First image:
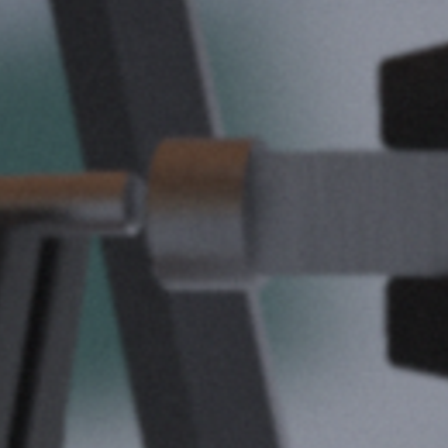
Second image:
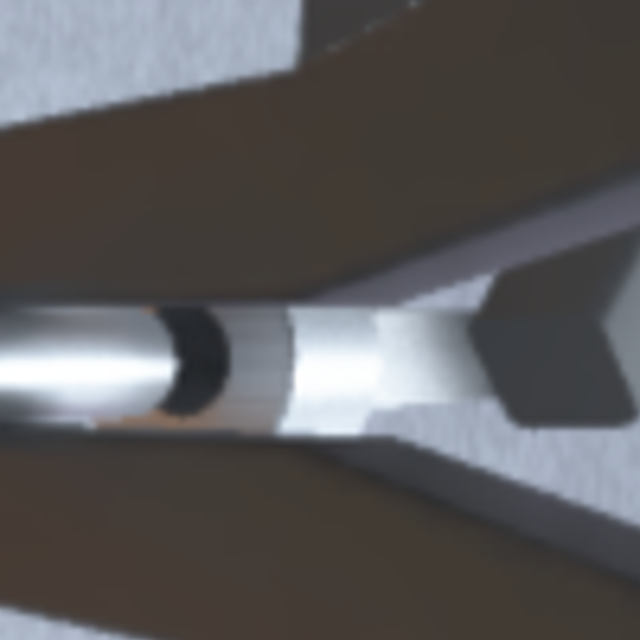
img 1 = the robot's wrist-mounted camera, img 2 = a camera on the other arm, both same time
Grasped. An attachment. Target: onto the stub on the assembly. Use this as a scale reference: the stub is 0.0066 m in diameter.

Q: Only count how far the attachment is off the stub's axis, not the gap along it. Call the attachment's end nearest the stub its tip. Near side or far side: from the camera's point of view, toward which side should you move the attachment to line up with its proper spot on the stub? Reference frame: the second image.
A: Far side

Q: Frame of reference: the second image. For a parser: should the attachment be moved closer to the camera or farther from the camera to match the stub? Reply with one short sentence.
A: It should be moved farther from the camera.
